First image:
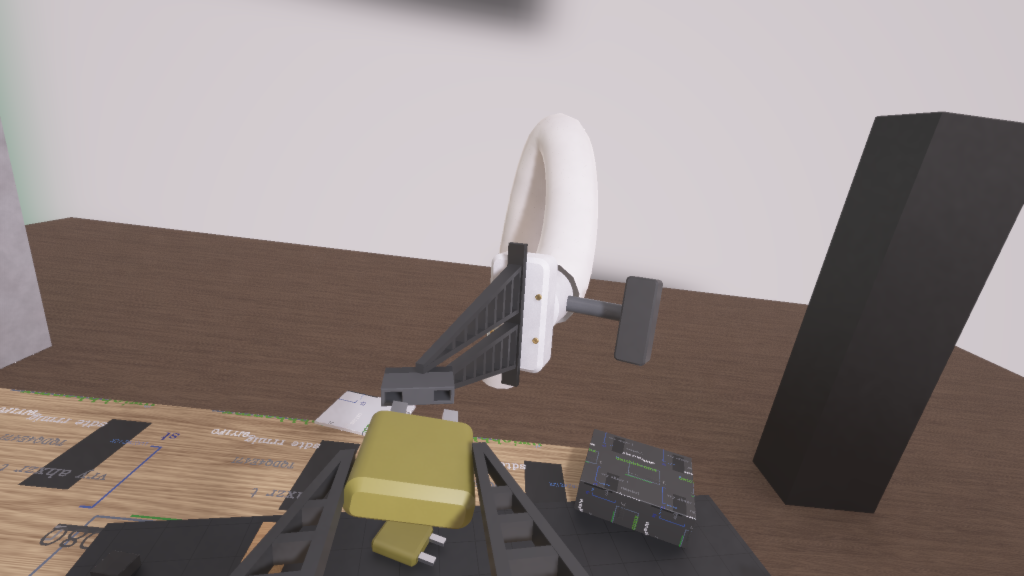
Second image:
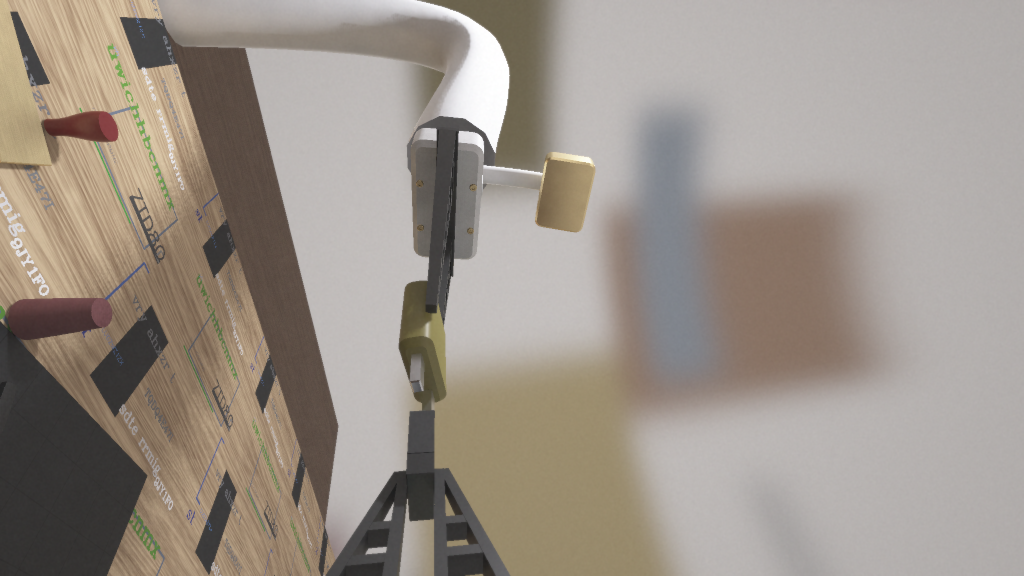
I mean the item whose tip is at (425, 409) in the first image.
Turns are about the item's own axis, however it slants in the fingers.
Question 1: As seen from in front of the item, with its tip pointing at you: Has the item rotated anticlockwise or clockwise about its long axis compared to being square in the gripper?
Anticlockwise
